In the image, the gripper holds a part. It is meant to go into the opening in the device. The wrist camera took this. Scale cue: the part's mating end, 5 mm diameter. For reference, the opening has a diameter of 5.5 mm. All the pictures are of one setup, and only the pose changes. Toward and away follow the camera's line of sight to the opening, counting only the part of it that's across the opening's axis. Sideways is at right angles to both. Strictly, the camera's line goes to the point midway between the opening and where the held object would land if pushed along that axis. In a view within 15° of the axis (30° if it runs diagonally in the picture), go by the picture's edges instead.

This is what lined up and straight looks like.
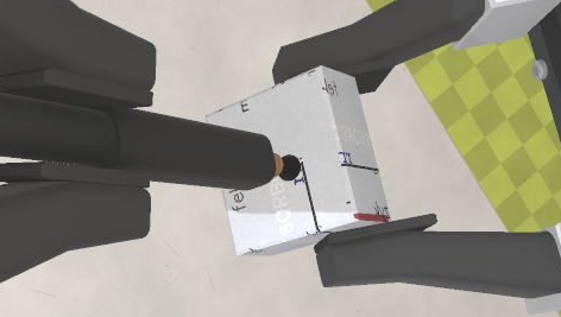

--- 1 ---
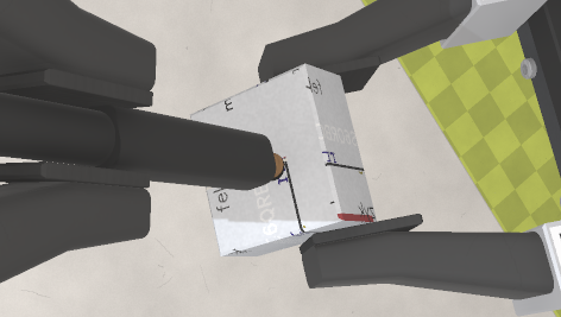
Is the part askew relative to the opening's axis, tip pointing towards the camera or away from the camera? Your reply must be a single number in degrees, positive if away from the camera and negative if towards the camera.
0
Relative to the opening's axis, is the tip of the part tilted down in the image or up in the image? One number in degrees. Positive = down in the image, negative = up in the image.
0
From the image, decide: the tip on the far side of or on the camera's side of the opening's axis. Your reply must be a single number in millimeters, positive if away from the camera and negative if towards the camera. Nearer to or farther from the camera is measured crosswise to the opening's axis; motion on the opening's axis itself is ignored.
-1.3
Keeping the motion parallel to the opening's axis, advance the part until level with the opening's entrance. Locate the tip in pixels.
x=278, y=166

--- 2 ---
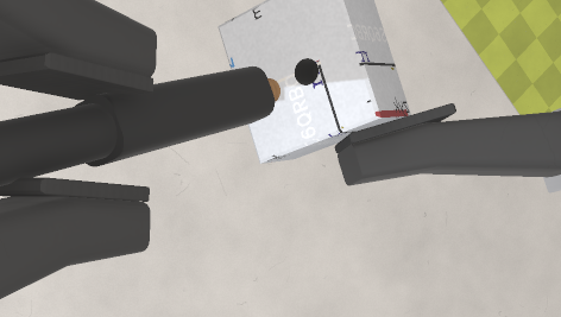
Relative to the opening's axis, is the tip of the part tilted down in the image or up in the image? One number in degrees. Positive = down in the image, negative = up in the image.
-6
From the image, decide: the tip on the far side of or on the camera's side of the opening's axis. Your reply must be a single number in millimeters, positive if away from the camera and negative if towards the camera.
1.3
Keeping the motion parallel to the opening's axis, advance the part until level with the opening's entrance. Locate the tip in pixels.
x=299, y=90

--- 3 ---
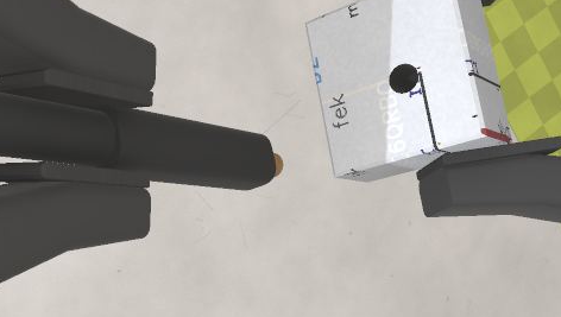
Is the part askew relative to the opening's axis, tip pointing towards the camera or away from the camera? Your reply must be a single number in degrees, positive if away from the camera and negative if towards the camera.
0
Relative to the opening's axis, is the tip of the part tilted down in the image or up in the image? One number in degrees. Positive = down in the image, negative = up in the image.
0
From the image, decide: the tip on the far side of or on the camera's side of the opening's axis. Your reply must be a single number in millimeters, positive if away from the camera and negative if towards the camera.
18.4
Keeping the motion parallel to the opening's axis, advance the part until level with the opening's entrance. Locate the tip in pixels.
x=285, y=167

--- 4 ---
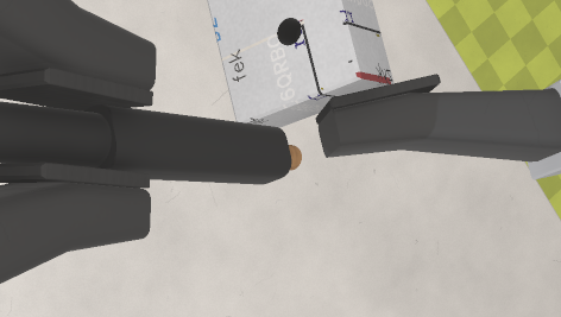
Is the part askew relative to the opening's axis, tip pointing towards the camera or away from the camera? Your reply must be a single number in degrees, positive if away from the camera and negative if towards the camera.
-5
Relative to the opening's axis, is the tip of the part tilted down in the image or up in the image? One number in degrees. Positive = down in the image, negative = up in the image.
1
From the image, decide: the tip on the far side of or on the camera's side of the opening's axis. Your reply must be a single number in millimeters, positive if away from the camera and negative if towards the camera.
-8.8
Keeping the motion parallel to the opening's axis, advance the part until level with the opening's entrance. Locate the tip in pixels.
x=305, y=158

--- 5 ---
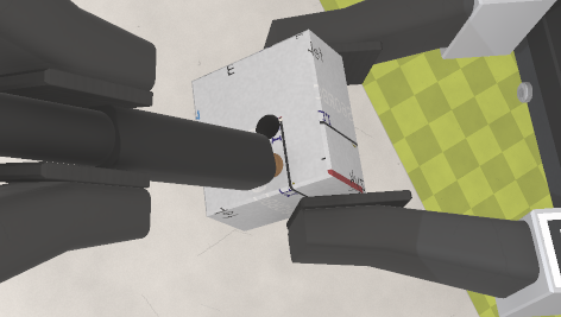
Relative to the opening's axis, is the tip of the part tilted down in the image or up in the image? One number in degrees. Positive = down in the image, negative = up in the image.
-10
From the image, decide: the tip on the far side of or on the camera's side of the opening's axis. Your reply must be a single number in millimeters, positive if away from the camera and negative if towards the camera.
-6.5
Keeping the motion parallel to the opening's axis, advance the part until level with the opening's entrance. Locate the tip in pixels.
x=274, y=166

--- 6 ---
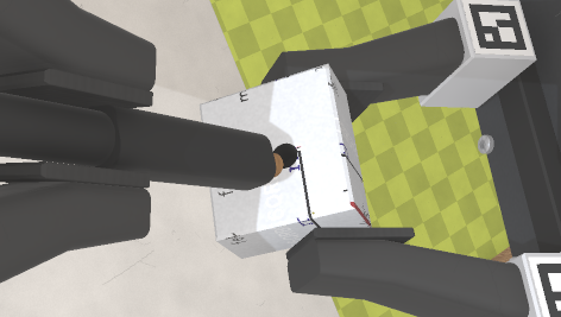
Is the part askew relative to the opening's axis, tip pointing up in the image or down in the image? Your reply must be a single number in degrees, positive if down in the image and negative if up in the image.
-12
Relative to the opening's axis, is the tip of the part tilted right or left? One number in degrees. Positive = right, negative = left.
14
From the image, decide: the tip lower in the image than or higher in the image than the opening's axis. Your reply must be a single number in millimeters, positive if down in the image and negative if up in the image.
3.5
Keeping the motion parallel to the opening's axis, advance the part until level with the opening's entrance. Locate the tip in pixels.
x=279, y=172

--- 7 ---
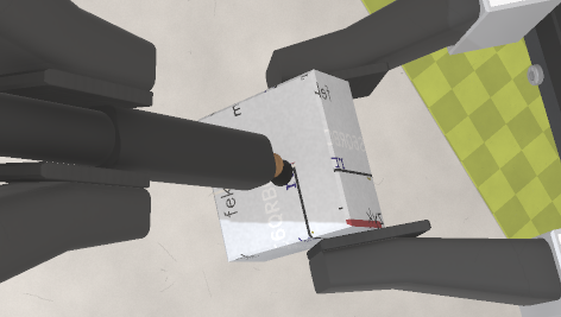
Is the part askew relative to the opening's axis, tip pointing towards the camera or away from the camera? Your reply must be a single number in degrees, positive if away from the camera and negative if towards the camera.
0
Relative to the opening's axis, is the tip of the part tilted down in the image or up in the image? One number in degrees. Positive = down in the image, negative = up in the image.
0
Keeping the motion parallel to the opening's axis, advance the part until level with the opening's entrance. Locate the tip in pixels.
x=281, y=166
